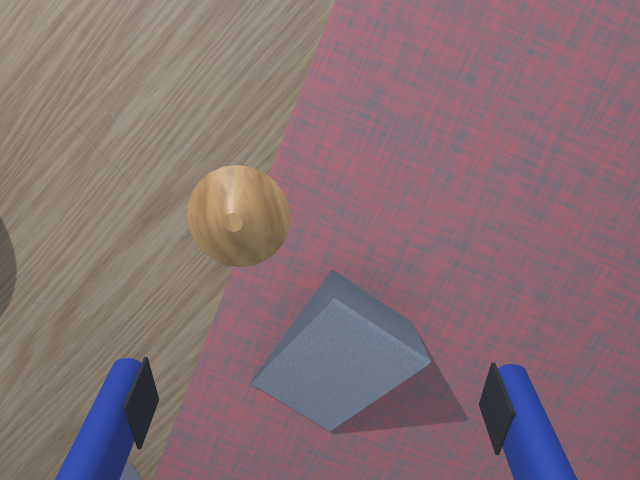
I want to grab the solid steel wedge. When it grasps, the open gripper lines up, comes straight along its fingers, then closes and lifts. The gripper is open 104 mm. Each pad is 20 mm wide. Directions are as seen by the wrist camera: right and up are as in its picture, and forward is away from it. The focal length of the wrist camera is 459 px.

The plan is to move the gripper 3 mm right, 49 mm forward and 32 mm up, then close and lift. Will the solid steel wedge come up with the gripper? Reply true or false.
false
